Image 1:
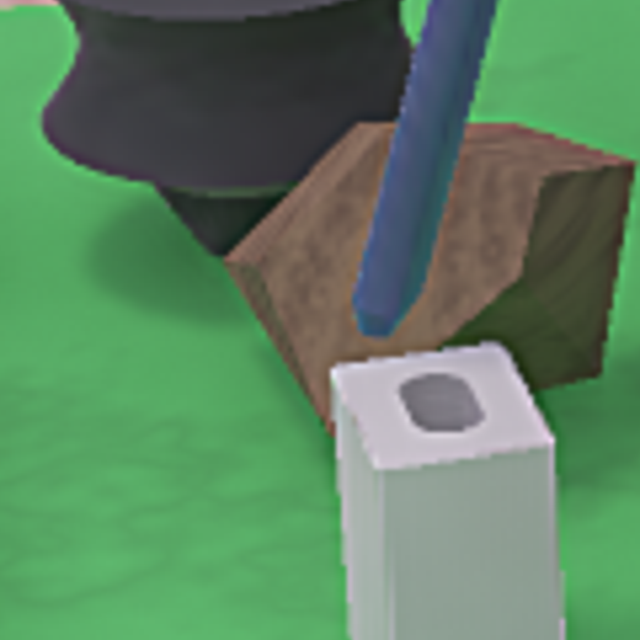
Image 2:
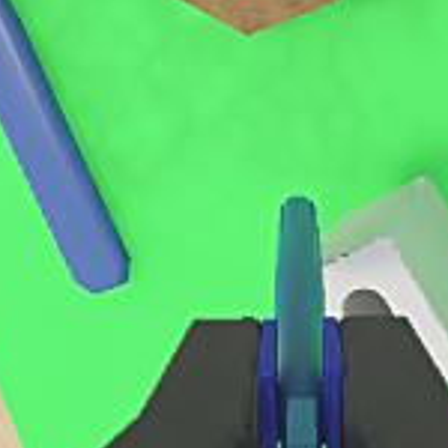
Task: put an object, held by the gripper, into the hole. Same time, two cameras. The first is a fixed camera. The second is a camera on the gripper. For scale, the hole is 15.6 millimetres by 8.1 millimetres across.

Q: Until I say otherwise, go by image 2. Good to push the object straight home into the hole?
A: Not yet. Swing the object's tail end 15° left and 7° toward the bottom of the picture, pivoting on its leading end. Roll it 30° counterclockwise, as seen from its tail end. Move the object 13 mm right and 16 mm toward the bottom of the picture. Then push it straight in.
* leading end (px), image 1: (379, 325)
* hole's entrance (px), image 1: (440, 403)
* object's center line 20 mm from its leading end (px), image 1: (420, 168)
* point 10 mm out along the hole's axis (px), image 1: (435, 321)
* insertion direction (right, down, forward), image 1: [0.01, 0.91, 0.41]
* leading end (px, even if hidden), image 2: (298, 232)
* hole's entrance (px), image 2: (377, 331)
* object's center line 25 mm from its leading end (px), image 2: (298, 267)
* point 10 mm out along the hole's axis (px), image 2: (363, 354)
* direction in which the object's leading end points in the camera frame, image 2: [-0.01, -0.01, 1.00]
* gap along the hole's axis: 1 mm
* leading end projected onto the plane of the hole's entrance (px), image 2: (299, 231)
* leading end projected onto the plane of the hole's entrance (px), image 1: (380, 332)
